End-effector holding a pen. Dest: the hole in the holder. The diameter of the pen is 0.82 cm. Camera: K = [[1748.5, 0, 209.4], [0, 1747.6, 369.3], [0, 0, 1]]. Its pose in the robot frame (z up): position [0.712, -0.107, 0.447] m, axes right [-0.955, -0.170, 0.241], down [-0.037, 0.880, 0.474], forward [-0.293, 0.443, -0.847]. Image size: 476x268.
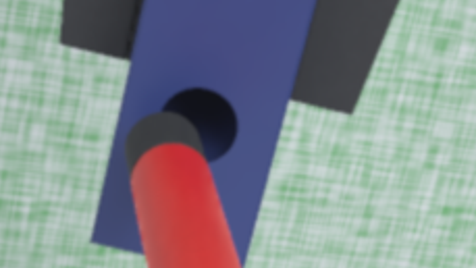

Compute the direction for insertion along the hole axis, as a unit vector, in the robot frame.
[-0.28, 0.00, -0.96]
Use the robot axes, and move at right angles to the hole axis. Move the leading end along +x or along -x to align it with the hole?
-x
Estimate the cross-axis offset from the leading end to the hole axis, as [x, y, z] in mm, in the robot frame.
[-3.4, -1.8, 1.0]
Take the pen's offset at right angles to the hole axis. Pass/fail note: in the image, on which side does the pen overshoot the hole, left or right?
Left
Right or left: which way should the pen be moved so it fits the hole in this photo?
right
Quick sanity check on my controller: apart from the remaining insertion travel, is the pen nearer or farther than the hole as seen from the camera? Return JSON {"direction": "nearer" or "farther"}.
{"direction": "farther"}
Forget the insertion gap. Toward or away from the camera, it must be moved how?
Toward the camera
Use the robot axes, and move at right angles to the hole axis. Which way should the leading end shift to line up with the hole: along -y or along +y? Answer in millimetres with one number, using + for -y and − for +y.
1.8
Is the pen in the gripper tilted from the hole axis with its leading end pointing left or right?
left
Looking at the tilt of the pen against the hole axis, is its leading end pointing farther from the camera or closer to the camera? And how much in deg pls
farther, 1°
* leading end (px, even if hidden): [161, 145]
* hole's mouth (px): [198, 126]
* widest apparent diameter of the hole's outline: 80 px
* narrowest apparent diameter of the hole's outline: 76 px
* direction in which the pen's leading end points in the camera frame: [-0.11, -0.44, 0.89]
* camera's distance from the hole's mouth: 19.3 cm
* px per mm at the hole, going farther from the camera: 8.7
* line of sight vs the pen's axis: 20°
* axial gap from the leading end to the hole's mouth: 3.3 mm
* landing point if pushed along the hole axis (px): [163, 135]
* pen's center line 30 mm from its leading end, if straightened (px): [141, 251]
